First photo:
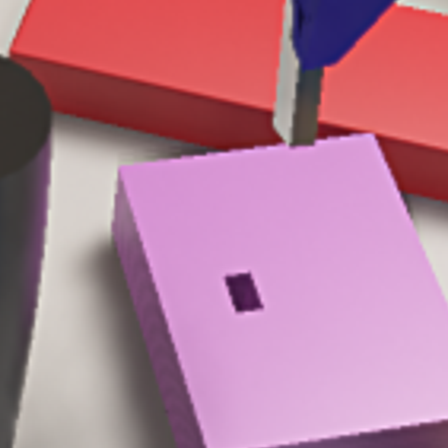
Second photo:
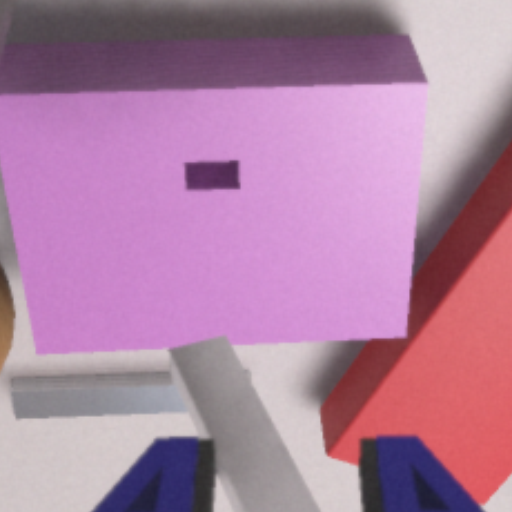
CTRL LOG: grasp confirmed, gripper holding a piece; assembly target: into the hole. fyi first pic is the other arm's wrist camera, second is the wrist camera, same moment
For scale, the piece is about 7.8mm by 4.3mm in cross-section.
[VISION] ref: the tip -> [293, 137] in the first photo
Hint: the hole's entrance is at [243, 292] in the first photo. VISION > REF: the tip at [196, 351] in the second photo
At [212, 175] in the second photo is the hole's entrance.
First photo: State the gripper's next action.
Swing the piece's rear end 6.9° right and 16.2° toward the camera, pivoting on its tip. Shift the piece 0.2 cm left and 0.2 cm away from the camera. Then slide it straight in.
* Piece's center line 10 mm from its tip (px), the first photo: [300, 79]
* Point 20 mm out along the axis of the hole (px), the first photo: [260, 219]
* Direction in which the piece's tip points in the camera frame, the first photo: [0.02, 0.77, 0.64]
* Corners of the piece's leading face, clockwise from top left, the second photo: [171, 348], [220, 336], [221, 354], [173, 366]
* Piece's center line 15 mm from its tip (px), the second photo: [234, 428]
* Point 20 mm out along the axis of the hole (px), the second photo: [214, 246]
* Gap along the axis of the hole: 4.3 cm
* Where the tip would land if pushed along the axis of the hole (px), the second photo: [195, 181]
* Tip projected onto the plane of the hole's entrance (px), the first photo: [252, 303]
